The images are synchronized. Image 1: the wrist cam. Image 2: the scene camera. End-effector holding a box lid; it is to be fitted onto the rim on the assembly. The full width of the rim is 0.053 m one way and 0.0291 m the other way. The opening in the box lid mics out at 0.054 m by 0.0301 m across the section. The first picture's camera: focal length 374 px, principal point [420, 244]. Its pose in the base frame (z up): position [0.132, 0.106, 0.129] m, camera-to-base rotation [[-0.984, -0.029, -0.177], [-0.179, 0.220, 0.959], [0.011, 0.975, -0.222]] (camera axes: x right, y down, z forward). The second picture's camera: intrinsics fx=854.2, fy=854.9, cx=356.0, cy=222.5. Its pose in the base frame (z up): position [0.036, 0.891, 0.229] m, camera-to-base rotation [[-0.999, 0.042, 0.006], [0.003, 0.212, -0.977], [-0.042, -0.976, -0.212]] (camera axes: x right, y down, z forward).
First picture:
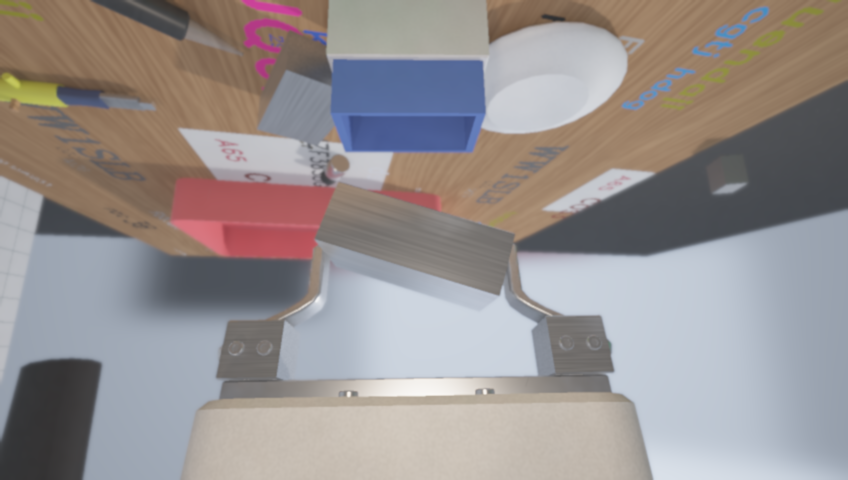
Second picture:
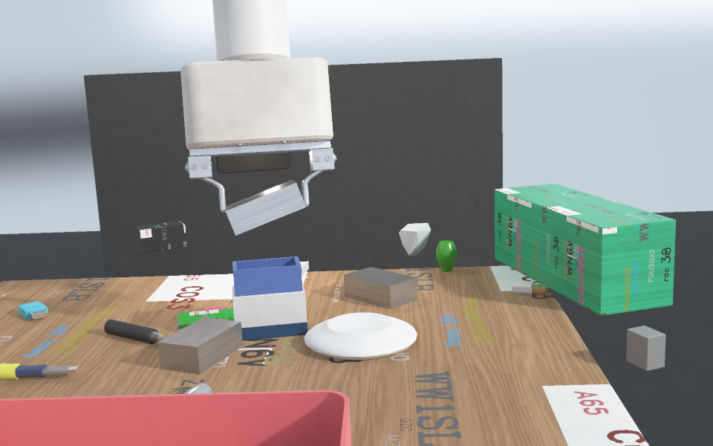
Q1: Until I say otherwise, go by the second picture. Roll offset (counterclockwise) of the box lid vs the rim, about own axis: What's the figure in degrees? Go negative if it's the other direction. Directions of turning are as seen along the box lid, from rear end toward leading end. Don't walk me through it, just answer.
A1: 1
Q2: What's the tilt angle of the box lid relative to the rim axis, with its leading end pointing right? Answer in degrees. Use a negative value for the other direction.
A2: 18
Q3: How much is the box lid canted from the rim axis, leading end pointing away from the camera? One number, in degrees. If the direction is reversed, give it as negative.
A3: -4
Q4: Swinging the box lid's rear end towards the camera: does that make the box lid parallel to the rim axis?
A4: Yes
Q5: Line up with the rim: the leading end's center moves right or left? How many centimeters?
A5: 0.52 cm left
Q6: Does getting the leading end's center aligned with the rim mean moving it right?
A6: No
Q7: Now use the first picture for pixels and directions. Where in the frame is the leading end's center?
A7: [423, 225]
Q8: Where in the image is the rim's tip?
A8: [408, 134]
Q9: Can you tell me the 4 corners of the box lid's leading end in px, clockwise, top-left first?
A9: [338, 180], [515, 233], [492, 262], [354, 220]
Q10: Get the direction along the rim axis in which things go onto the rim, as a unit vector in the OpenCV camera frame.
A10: [-0.01, -0.97, 0.22]
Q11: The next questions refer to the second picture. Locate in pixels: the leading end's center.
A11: [269, 218]
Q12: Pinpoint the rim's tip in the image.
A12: [266, 263]
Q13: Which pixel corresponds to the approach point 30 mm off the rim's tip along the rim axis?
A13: [263, 226]
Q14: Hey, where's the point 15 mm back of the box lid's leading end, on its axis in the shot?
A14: [262, 201]
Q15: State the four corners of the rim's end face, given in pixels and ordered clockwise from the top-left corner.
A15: [232, 261], [297, 256], [301, 265], [232, 270]
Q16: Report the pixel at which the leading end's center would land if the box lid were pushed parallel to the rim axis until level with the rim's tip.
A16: [272, 262]
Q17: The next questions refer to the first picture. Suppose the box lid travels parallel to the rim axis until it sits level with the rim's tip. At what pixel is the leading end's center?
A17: [422, 134]
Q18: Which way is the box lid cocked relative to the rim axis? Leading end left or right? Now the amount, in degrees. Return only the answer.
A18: 18° right
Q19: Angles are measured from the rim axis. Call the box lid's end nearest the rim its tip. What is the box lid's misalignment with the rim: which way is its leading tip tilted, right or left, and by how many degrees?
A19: Right, 18 degrees
